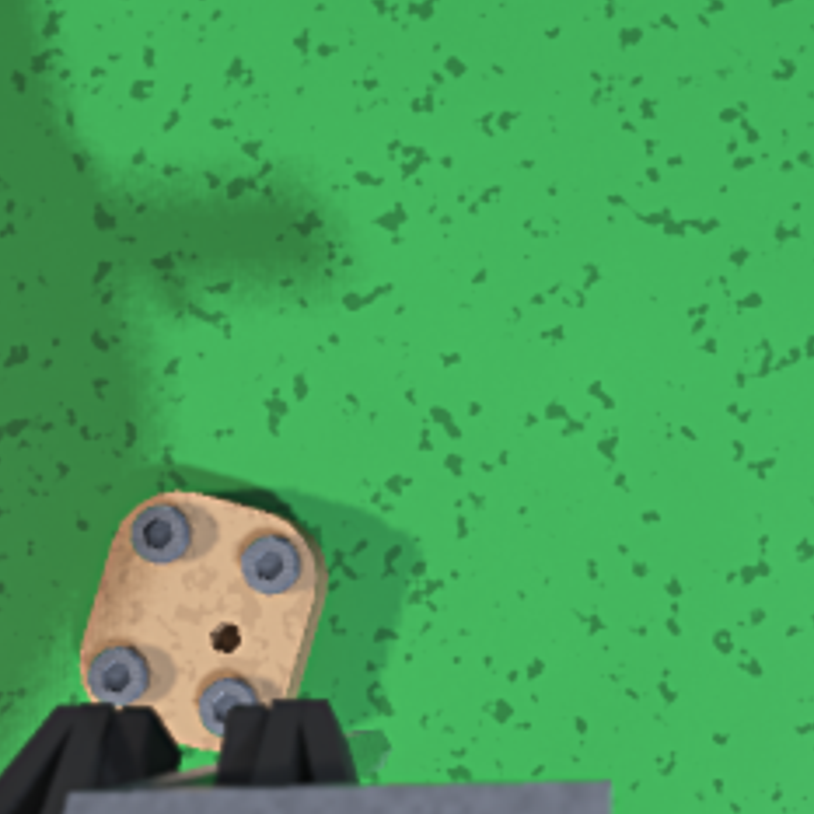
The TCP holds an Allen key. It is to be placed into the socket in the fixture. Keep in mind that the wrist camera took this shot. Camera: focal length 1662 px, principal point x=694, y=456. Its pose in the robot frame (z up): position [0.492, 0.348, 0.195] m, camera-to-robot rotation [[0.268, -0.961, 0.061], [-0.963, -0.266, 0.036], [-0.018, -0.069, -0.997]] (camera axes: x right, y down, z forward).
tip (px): x=370, y=749
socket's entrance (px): x=225, y=637
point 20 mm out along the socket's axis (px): x=166, y=645
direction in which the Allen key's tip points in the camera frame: [-0.01, 0.12, 0.99]
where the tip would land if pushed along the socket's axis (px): x=484, y=692
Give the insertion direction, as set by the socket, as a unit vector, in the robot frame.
[0.00, 0.00, -1.00]
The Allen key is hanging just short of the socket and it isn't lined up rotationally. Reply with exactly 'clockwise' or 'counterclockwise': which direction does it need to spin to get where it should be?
clockwise
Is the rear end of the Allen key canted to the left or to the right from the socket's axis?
right
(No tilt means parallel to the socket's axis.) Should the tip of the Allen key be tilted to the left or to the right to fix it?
The tip should be tilted to the right.
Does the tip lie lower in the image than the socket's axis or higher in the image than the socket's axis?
lower
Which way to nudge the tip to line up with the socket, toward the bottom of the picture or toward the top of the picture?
up
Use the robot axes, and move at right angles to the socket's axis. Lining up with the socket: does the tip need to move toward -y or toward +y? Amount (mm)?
+y, 30.2 mm
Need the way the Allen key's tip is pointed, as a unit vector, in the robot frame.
[-0.06, 0.02, -1.00]
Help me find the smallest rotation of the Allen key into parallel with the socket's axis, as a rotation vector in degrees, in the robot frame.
[-1, -3, 0]
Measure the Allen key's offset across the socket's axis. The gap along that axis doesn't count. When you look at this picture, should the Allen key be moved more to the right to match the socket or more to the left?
left
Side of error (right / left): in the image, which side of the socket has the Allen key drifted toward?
Right
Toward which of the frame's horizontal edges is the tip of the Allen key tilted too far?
Toward the bottom edge
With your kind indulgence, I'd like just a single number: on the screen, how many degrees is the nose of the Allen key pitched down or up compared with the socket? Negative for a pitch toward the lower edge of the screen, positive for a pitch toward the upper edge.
-3°
